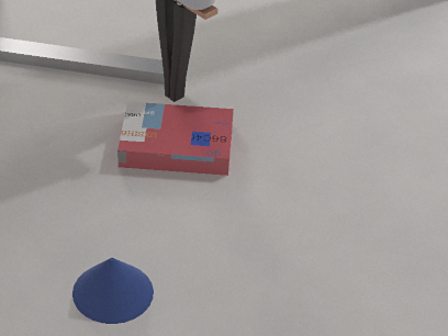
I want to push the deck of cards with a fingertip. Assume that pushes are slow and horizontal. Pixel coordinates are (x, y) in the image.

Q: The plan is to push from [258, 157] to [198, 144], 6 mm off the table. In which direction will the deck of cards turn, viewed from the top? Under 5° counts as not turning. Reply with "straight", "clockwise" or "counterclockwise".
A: straight

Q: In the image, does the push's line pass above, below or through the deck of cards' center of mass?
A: Through it

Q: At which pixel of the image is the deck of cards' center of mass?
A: [176, 137]

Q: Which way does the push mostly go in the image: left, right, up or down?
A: left
